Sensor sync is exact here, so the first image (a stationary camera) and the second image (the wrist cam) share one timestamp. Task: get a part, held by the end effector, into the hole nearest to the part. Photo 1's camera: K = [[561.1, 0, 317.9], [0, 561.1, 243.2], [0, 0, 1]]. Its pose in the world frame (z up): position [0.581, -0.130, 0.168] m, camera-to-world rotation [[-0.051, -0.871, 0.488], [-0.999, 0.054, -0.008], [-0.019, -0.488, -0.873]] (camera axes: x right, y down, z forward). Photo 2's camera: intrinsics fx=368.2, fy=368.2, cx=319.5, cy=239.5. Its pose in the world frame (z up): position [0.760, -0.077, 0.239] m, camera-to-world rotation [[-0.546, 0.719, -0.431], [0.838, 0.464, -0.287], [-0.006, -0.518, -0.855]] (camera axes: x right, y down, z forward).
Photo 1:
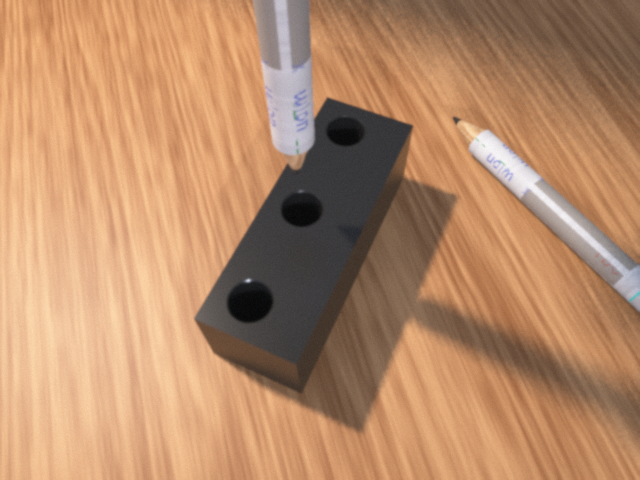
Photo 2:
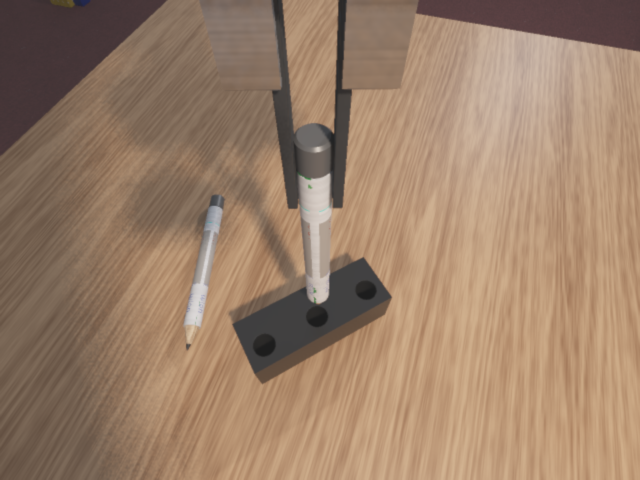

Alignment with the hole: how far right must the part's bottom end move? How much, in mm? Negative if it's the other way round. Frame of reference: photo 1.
+0.8
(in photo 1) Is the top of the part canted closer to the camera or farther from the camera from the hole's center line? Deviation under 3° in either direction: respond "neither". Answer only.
neither
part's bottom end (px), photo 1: (296, 172)
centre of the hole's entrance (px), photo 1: (302, 208)
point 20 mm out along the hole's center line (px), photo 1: (299, 175)
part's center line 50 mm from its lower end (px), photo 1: (285, 51)
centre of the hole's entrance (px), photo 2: (316, 316)
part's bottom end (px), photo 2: (318, 303)
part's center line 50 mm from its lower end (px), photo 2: (317, 267)
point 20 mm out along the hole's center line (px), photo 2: (316, 305)
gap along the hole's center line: 22.3 mm
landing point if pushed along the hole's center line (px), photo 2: (318, 315)
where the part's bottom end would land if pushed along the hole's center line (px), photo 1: (299, 210)
